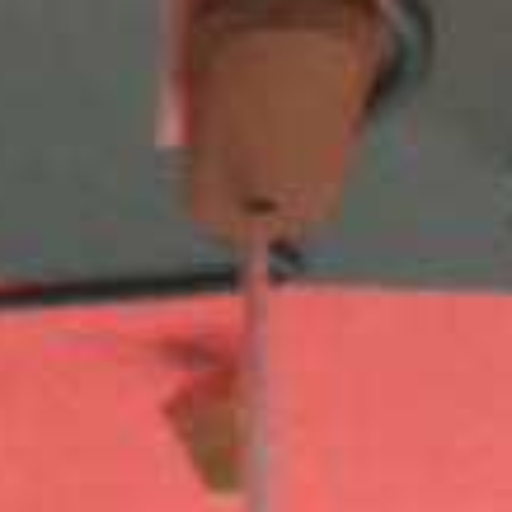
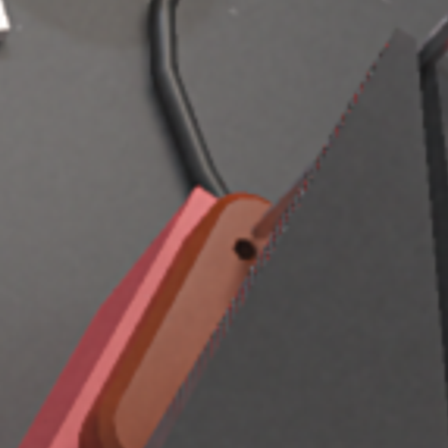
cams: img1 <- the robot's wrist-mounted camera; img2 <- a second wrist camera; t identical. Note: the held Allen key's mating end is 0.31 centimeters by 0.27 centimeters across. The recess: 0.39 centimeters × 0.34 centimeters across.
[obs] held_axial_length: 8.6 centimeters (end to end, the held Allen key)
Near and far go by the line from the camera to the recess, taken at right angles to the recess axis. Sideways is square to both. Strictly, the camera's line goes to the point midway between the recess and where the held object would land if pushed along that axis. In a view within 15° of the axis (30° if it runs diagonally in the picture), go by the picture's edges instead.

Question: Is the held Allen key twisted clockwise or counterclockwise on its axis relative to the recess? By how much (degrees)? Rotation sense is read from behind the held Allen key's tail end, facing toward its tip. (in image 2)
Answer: Hard to tell from this view: probably between 15 degrees clockwise and 31 degrees counterclockwise. A closer look or another angle would help.

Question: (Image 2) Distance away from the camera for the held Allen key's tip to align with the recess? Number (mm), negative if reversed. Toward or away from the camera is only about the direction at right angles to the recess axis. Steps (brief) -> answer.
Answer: Image 2: tip at x=258, y=233, recess at x=245, y=249
Image 1: tip at x=255, y=234, recess at x=260, y=207
Let g be the gap along the axis, d the offset away from image 2's camera, and s the offset to the right in image 2
s ≈ -0.3 mm
In image 2 it looks 3.4 mm out along the axis: 0.55 g + 0.84 d = 3.4
In image 1 it looks 2.9 mm out along the axis: 0.93 g + 0.35 d - 0.11 s = 2.9
Solving: g = 2.1 mm, d = 2.7 mm
So: -2.7
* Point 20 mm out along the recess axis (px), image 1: x=261, y=390
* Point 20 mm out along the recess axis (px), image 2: x=297, y=195
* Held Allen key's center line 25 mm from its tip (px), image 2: x=326, y=161
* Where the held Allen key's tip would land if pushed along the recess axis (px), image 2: x=253, y=238
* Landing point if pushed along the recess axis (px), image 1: x=255, y=216
